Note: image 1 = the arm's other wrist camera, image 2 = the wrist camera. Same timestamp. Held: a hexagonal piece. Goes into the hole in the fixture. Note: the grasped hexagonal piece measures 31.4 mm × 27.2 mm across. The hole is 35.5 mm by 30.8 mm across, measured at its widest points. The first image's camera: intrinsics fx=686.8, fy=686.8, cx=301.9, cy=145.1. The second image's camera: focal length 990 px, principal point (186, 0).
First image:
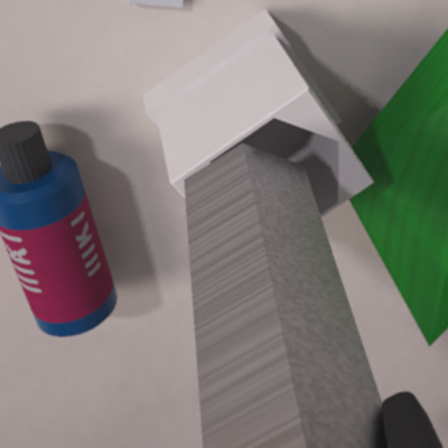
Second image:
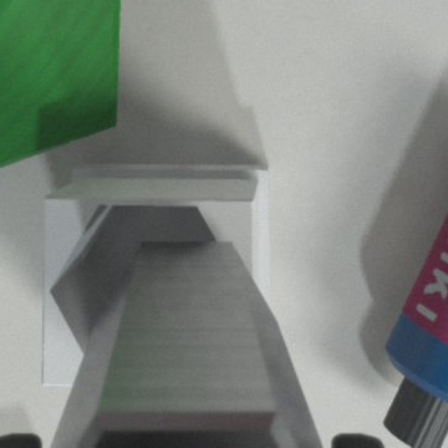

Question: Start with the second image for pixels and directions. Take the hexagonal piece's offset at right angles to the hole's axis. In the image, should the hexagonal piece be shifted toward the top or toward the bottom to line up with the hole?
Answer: Toward the top

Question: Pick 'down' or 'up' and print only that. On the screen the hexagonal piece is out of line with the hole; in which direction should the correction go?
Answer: up

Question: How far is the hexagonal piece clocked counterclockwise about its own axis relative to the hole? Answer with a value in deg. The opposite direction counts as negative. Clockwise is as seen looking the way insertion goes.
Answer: 0

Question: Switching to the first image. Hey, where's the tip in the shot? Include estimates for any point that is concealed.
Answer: (246, 197)

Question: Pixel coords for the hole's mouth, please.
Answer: (277, 183)

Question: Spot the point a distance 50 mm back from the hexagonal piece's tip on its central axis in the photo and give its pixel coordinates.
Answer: (279, 369)

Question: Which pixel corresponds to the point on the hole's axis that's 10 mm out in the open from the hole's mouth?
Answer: (287, 206)

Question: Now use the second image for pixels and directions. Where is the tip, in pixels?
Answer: (186, 319)

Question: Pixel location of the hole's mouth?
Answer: (147, 293)

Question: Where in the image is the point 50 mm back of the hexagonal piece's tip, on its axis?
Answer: (186, 420)

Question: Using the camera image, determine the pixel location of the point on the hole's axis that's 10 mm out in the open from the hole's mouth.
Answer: (139, 305)

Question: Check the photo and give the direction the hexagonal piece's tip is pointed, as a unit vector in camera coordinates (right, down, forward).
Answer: [0.00, 0.07, 1.00]

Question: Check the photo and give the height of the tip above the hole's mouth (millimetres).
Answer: 3 mm

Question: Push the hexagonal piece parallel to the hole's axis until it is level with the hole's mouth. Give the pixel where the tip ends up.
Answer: (188, 315)

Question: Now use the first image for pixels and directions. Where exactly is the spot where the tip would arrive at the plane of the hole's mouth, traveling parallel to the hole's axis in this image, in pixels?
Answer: (243, 190)
